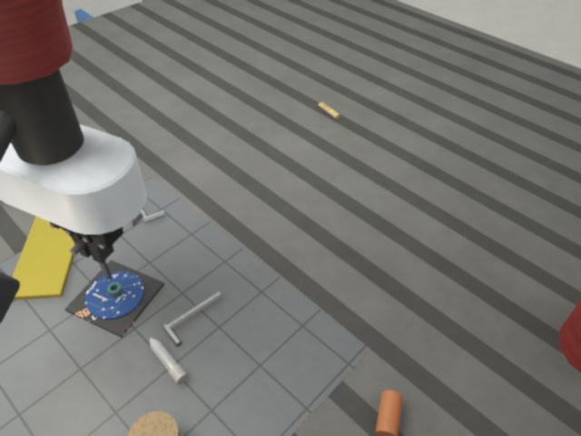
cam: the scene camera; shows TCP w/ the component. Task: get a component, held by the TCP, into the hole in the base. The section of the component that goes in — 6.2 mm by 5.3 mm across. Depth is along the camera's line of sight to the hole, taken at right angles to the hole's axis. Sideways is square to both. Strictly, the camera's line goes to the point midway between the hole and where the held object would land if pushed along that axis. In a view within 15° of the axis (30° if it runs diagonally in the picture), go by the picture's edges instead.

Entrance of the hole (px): (113, 287)
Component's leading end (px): (109, 277)
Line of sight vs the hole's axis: 40°
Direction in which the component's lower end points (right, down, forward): [-0.01, 0.69, 0.72]
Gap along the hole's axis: 14.9 mm
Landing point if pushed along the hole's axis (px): (113, 288)
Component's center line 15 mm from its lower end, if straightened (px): (104, 267)
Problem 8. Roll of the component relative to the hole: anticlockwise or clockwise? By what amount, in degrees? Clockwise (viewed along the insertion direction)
Can't tell exactly from this view: probably between 7° clockwise and 37° anticlockwise. A closer look or another angle would help.
